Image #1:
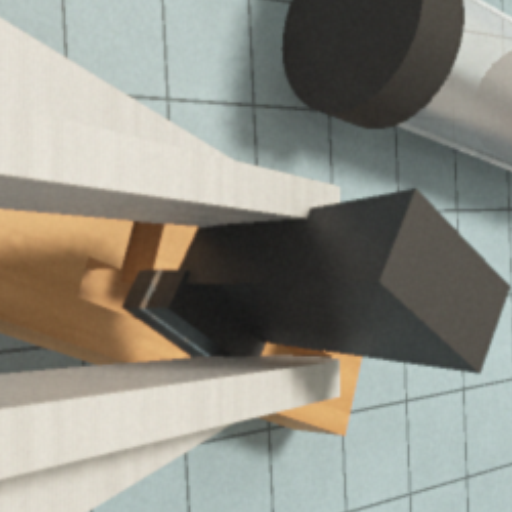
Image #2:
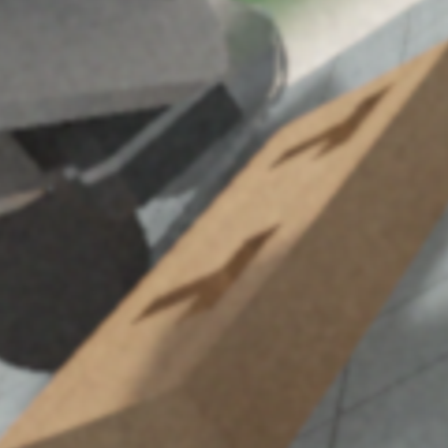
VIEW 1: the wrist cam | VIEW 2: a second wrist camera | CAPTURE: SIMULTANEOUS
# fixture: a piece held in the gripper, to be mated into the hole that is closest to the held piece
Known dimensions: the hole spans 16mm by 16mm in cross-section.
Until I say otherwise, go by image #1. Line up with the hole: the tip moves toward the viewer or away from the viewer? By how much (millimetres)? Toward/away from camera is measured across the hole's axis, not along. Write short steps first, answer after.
Image #1: tip at [187, 285], hole at [140, 258]
Image #2: tip at [152, 181], hole at [194, 288]
Let g be the gap along the axis, d the offset away from image #1's camera, and s the offset downward in image #1
s ≈ 3.7 mm
In image #1 it looks 5.8 mm out along the axis: 0.6 g + 0.8 d - 0.02 s = 5.8
In image #2 it looks 10.7 mm out along the axis: 0.98 g + 0.2 d - 0.09 s = 10.7
Solving: g = 11.5 mm, d = -1.3 mm
Answer: Away, 1.3 mm
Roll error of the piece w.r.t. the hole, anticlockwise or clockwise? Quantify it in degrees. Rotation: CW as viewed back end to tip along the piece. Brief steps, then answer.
Across its tip, its midline runs from [163, 336] to [209, 236]
Matched to the hole, that would run from [173, 341] to [200, 230]
So it's rolled about 13° clockwise
Answer: Clockwise, 13°
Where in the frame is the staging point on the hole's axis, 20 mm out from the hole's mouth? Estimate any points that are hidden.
[237, 255]
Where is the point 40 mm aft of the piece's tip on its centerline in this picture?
[429, 284]
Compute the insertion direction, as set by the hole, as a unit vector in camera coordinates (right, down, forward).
[-0.72, -0.01, 0.69]
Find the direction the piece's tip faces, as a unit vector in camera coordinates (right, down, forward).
[-0.72, -0.01, 0.69]
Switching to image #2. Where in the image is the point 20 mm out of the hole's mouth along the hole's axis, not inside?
[76, 127]
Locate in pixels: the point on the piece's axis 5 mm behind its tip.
[122, 140]
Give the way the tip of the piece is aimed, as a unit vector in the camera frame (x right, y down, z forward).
[0.58, 0.81, 0.09]
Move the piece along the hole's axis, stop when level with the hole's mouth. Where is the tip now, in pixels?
[220, 276]
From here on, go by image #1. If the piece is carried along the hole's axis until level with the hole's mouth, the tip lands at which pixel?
[132, 285]
